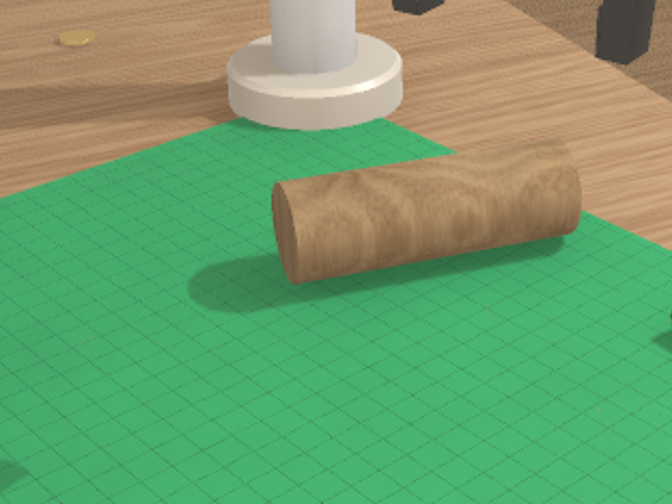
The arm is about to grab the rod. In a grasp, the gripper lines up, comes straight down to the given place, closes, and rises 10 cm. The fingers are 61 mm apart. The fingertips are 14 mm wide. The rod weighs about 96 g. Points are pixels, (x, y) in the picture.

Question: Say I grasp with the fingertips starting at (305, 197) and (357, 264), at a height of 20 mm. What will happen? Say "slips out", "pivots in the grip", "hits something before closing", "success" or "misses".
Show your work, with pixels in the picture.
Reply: Way in: clear.
The fingers overlap it by 21 mm from their tips.
Width at the pads: 41 mm
Once gripped, the pads press on it head-on.
Weight: about 96 g
Center of mass: (427, 208), 42 mm horizontally from the middle of where it's gripped
The pads can hold that.
Answer: success
